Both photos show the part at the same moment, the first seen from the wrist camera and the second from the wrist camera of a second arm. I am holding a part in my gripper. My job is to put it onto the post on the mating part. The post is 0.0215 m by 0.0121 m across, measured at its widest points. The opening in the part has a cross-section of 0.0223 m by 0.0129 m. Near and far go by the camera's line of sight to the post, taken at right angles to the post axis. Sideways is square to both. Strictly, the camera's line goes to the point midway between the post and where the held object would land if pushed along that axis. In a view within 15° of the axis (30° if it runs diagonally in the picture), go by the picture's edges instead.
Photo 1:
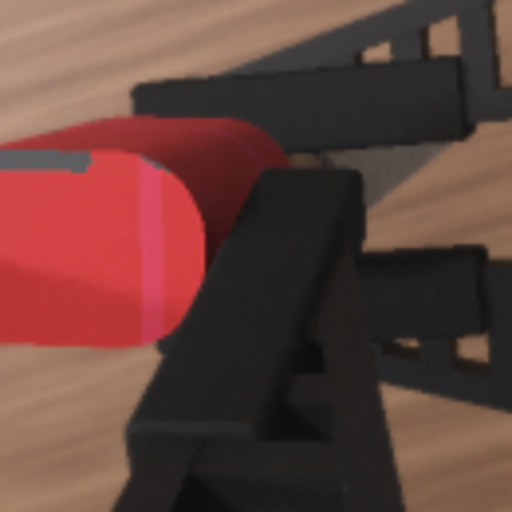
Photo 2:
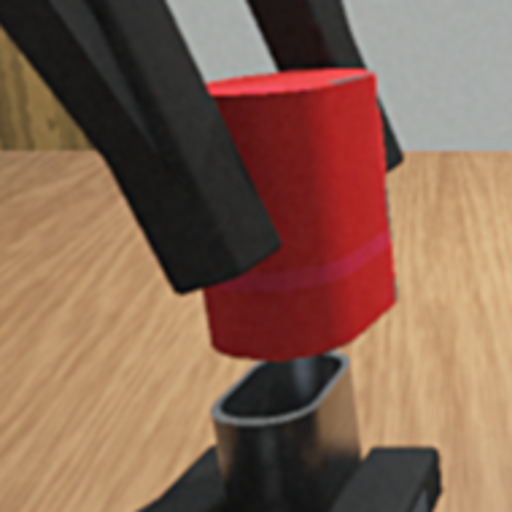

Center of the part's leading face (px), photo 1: (172, 197)
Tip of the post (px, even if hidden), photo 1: (181, 236)
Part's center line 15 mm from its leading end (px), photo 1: (108, 225)
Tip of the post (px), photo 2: (284, 383)
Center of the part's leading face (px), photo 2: (310, 321)
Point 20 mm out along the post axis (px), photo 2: (258, 214)
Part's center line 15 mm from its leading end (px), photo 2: (292, 185)
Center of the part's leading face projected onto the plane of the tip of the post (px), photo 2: (320, 393)
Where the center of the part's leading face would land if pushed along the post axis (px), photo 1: (201, 184)
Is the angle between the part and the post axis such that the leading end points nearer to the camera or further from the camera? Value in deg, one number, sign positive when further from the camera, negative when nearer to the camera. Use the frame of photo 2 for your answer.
-1
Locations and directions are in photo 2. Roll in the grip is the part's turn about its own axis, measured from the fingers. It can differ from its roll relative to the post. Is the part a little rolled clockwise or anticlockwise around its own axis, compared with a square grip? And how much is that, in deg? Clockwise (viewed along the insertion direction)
0°
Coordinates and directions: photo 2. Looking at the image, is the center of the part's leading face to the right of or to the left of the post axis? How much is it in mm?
4 mm right
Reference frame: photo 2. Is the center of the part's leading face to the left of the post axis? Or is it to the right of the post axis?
Right
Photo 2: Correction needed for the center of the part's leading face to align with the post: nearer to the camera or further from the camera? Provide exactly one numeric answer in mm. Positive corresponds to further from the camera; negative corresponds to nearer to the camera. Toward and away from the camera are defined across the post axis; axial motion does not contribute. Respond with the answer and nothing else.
4
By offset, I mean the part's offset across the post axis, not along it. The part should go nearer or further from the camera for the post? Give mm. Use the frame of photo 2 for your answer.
Further, 4 mm.
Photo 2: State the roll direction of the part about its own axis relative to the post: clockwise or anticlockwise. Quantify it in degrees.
5° clockwise
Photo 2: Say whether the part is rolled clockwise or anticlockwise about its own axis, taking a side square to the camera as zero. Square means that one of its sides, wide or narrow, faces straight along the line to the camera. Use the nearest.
Clockwise
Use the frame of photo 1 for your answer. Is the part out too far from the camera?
No
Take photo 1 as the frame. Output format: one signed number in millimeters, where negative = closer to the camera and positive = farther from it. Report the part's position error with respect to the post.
-4
